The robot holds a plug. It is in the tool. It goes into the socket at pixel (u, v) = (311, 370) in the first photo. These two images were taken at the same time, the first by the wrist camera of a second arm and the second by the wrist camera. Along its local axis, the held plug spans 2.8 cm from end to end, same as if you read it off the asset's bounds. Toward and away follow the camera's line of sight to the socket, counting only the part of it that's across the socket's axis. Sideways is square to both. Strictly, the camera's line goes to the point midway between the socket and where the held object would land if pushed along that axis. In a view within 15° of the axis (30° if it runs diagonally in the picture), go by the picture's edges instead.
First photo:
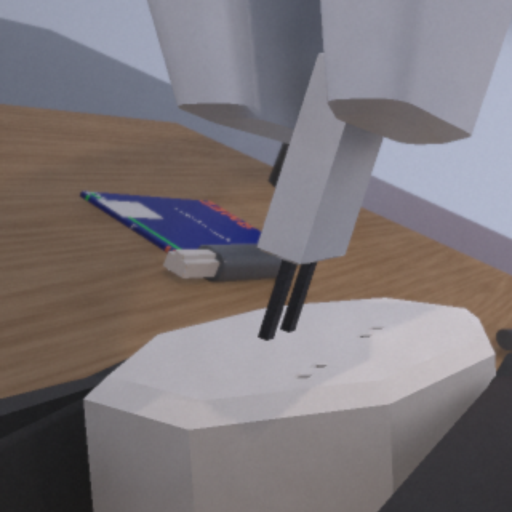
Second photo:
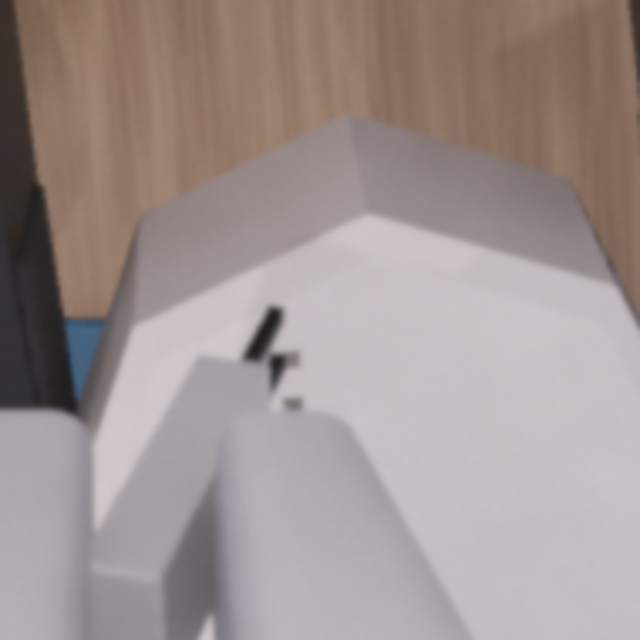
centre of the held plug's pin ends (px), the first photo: (276, 333)
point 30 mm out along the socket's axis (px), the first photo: (297, 100)
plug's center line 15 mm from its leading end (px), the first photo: (322, 193)
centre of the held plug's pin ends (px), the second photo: (277, 336)
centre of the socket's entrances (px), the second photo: (291, 385)
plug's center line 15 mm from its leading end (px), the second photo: (204, 479)
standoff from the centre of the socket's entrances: 0.64 cm
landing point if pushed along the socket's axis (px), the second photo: (273, 289)
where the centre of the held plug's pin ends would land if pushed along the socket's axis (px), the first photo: (280, 395)
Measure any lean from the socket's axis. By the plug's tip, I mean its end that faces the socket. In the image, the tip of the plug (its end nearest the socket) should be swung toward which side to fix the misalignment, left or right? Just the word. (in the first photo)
right
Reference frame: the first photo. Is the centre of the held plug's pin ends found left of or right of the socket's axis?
left
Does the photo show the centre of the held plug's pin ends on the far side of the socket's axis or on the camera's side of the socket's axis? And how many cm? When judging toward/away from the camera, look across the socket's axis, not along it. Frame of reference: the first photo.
0.66 cm to the camera's side
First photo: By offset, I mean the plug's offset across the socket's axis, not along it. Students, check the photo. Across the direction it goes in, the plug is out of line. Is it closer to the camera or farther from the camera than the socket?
Closer
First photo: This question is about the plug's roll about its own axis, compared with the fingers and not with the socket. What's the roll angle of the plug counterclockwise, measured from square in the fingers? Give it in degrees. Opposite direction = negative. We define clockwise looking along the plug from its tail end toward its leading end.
+4
